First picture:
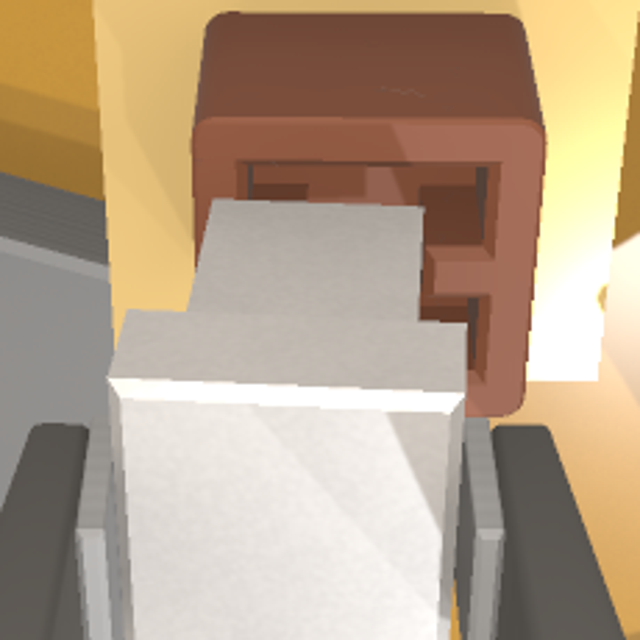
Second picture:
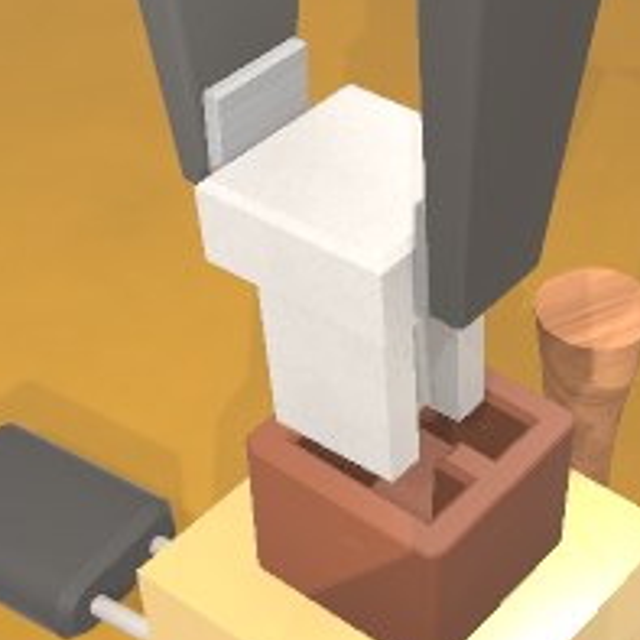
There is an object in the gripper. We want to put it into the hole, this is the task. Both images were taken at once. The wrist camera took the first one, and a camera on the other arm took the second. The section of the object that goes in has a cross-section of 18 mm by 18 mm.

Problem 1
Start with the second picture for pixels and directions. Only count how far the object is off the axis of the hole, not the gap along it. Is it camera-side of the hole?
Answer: No.

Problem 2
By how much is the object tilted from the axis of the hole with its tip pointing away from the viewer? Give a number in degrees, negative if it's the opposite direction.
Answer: -2.4

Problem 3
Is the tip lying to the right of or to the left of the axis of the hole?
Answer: left

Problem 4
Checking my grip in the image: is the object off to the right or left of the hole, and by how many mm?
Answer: Left, 3.9 mm

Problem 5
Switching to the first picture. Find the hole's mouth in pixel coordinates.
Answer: (365, 277)

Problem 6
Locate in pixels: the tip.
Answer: (317, 290)

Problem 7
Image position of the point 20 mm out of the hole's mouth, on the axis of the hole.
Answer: (369, 403)

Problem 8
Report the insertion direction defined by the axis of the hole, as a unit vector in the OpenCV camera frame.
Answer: [0.02, -0.61, 0.79]

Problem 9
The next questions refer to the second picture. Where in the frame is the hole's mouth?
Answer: (413, 428)

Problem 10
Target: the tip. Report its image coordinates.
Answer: (381, 413)

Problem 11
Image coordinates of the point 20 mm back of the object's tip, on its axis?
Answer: (372, 283)

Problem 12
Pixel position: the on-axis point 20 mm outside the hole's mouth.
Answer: (415, 304)

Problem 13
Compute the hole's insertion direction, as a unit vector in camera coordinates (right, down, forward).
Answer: [-0.07, 0.66, 0.74]

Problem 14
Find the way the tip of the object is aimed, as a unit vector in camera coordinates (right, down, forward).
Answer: [-0.02, 0.69, 0.72]

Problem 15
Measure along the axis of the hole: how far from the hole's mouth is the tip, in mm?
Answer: 0.7 mm

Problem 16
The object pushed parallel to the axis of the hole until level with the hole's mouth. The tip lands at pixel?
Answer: (381, 417)

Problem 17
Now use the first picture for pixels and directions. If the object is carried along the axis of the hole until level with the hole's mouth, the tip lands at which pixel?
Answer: (317, 286)
